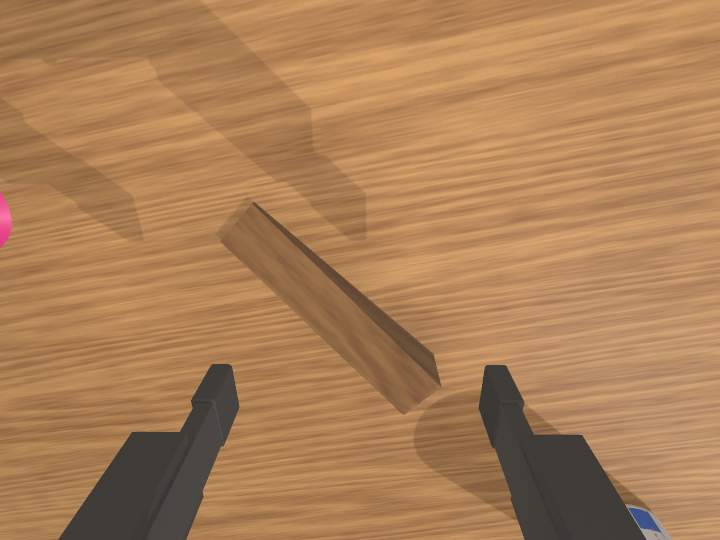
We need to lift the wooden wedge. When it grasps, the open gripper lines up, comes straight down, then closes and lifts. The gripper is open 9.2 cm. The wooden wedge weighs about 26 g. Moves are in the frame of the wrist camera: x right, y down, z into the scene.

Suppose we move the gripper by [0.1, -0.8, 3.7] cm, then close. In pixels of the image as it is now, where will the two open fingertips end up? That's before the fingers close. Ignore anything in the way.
[263, 346] and [460, 346]

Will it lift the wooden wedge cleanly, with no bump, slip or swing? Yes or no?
No

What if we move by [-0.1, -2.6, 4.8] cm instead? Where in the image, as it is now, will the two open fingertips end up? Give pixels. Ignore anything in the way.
[264, 305] and [449, 305]

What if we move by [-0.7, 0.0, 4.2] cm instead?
[248, 360] and [439, 361]

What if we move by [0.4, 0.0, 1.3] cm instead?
[255, 376] and [479, 377]
